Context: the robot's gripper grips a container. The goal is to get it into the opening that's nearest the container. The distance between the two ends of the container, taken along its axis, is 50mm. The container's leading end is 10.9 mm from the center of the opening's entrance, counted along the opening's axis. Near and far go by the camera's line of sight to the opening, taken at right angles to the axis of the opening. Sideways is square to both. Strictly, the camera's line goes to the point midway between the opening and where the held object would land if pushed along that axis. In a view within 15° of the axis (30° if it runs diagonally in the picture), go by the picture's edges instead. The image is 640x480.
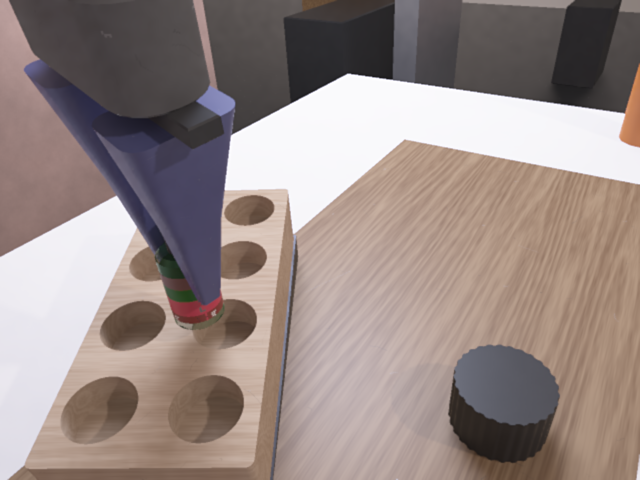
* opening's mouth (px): (224, 322)
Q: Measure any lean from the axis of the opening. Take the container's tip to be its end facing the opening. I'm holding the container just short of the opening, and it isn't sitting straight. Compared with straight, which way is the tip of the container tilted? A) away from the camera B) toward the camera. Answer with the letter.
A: B
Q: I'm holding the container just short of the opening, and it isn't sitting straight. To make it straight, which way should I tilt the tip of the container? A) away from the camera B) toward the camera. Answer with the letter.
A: A
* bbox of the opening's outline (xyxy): [192, 299, 257, 349]
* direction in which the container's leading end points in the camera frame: [0.06, 0.82, 0.57]
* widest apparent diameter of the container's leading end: 42 px
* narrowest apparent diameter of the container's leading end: 26 px
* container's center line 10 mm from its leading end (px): (195, 298)
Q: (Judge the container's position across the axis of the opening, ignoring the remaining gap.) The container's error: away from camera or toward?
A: Toward the camera.
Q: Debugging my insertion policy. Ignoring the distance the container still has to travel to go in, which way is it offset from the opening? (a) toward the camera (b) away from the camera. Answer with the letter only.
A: a
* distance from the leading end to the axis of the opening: 9.3 mm
